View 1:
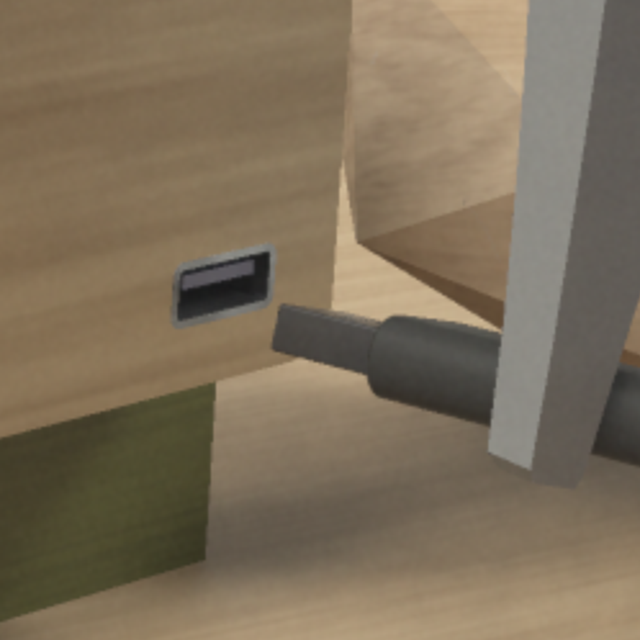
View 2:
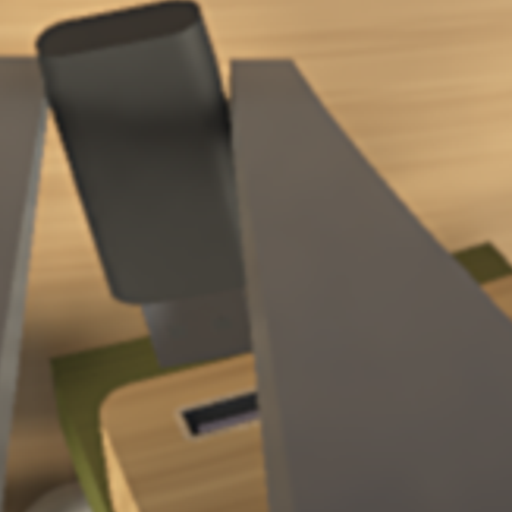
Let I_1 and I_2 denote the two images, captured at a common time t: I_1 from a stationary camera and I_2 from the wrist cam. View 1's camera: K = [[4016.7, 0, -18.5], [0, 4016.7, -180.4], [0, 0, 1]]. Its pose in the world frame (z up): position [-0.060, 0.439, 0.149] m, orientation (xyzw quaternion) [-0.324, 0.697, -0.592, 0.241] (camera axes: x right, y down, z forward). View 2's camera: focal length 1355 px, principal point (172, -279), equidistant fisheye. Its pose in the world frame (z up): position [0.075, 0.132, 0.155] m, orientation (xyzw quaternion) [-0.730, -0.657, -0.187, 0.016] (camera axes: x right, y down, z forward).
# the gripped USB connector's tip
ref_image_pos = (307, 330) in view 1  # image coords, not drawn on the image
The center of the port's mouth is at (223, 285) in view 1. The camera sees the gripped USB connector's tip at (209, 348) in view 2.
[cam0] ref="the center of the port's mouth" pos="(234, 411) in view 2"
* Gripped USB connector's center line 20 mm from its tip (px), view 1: (489, 377)
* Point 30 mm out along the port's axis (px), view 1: (462, 368)
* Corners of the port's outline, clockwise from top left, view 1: (179, 271), (270, 250), (267, 299), (176, 322)
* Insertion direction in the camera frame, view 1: [-0.67, -0.17, 0.72]
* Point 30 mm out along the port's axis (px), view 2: (222, 217)
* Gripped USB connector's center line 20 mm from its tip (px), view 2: (173, 224)
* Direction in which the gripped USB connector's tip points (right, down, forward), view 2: [0.22, 0.93, 0.30]
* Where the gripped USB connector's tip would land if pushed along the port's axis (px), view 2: (213, 403)
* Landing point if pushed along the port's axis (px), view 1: (236, 305)
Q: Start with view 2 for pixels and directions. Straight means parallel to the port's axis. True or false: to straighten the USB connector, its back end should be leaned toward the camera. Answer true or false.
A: false
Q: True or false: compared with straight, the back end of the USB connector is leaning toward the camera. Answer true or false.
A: true
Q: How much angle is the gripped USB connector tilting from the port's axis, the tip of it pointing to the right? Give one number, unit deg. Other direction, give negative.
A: +9
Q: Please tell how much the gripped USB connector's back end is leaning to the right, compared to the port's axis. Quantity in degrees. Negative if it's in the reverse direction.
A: -9
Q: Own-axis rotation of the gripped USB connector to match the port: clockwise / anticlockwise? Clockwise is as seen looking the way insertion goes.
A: Anticlockwise
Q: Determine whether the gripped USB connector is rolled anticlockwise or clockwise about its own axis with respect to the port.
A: Clockwise
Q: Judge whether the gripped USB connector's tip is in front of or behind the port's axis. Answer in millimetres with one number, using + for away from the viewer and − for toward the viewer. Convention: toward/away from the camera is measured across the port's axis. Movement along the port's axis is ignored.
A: +2
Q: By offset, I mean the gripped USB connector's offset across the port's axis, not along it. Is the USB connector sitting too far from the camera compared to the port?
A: Yes
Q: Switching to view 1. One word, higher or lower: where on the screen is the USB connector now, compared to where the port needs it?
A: lower
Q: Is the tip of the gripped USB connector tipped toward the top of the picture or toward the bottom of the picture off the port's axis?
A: Down
